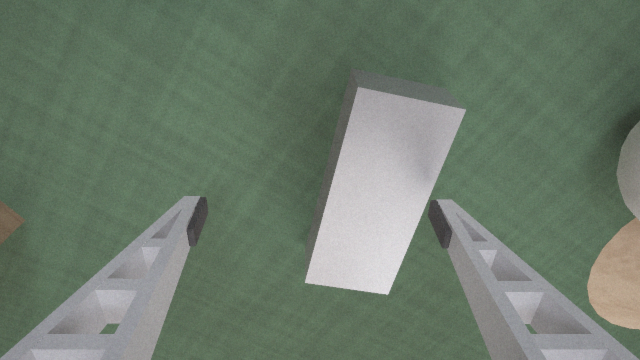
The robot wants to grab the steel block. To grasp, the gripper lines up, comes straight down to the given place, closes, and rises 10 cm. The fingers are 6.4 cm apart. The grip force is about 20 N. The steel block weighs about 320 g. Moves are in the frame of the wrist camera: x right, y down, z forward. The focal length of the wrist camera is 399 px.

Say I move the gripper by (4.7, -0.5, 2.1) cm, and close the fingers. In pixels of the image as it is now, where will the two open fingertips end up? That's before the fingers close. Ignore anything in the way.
(363, 187) and (547, 189)

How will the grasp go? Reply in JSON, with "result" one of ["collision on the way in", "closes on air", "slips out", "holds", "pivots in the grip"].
{"result": "collision on the way in"}
